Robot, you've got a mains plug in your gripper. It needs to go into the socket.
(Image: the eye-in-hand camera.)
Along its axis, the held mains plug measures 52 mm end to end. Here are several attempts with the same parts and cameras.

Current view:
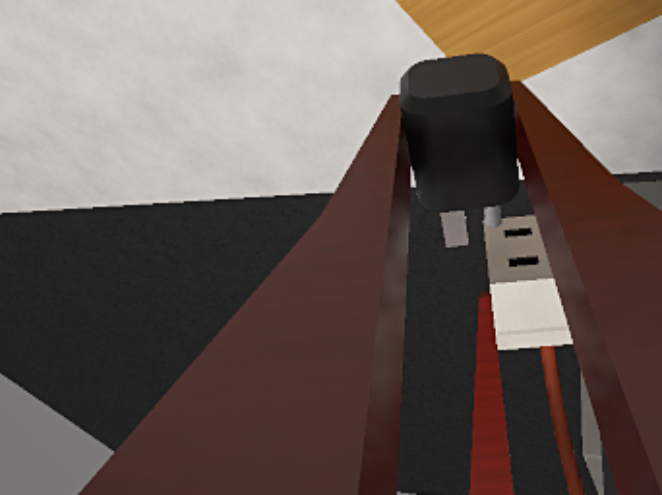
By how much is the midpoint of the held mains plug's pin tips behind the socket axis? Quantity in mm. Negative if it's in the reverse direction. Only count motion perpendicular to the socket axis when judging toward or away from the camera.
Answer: 0
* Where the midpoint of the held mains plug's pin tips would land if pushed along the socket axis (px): [476, 248]
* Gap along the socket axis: 8 mm

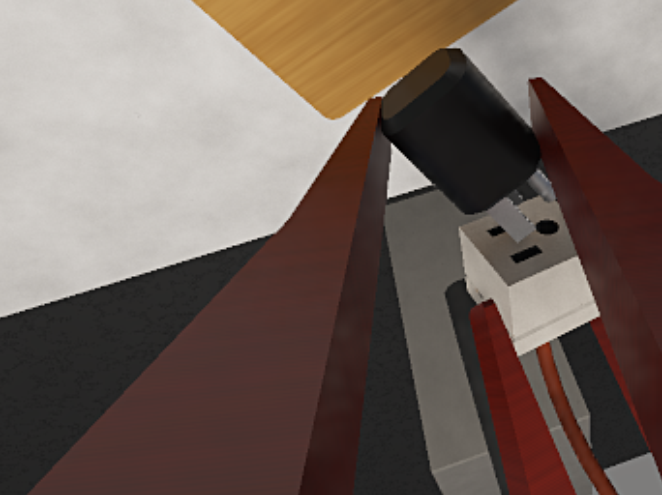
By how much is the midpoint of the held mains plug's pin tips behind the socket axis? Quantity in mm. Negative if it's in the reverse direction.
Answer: 2
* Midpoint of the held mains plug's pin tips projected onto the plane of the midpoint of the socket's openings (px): [537, 229]
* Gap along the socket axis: 7 mm

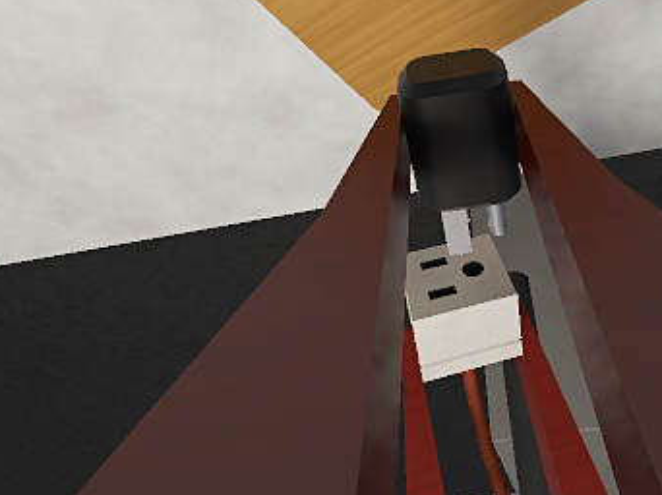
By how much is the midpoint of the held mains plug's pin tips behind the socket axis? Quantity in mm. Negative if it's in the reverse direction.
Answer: -8
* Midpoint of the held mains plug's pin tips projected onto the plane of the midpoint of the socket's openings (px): [484, 290]
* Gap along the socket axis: 20 mm

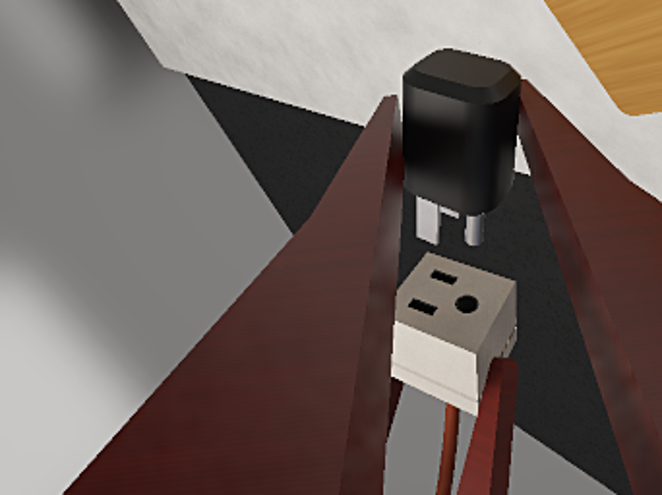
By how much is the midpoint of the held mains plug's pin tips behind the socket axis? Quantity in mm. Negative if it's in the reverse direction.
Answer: 2
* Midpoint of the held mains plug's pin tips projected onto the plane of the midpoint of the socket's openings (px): [458, 292]
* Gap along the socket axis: 21 mm

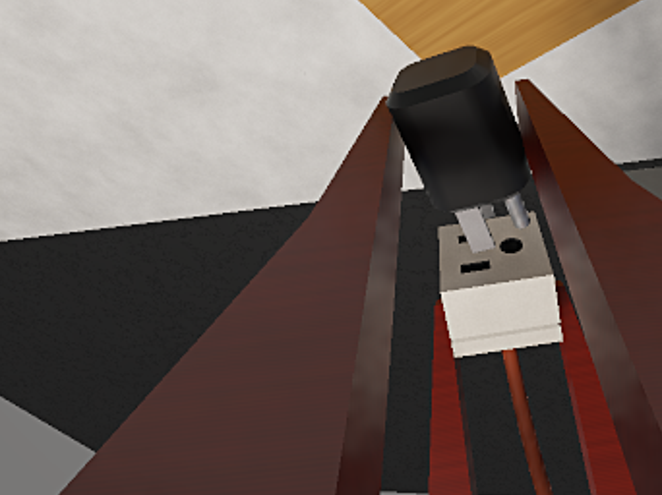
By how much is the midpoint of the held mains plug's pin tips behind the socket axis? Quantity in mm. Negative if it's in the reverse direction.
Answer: -4
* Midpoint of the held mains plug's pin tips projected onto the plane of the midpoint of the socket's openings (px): [506, 255]
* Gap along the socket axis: 9 mm

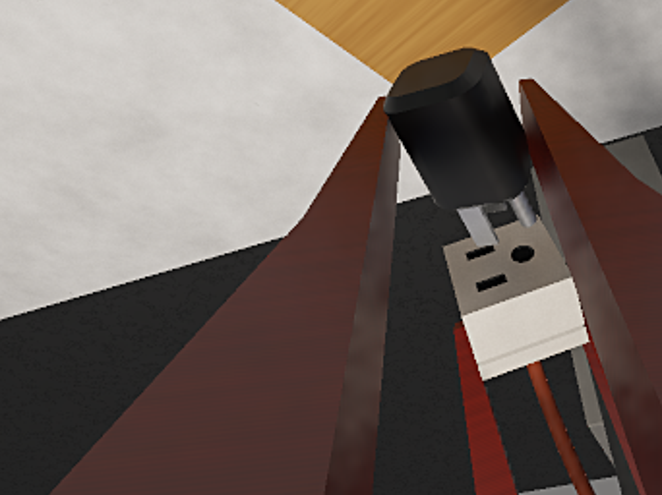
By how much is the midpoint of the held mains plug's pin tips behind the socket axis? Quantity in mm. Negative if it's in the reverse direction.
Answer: 3
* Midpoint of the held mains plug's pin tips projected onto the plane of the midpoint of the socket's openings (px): [516, 249]
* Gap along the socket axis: 9 mm

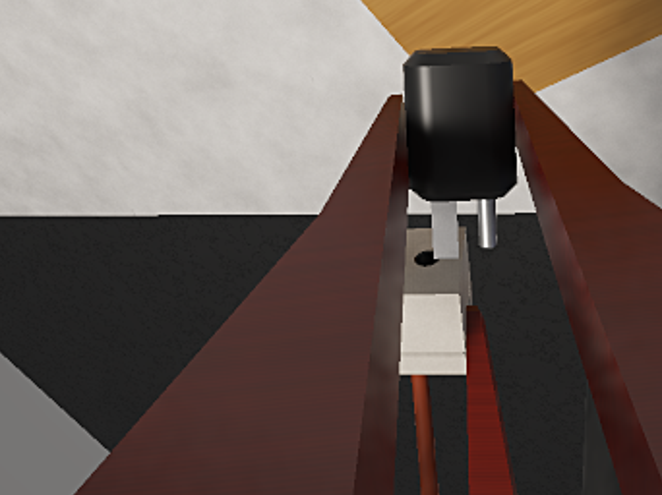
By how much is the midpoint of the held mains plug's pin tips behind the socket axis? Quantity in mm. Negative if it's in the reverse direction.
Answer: -1
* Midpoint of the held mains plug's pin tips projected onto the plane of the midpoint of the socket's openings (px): [466, 253]
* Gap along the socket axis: 2 mm

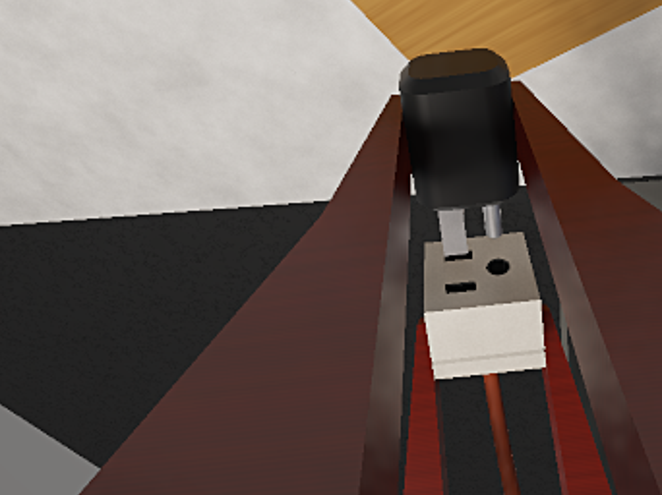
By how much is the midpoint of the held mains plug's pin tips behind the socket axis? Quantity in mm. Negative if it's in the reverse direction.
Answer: 0
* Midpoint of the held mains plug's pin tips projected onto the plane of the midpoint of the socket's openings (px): [477, 269]
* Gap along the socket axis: 11 mm
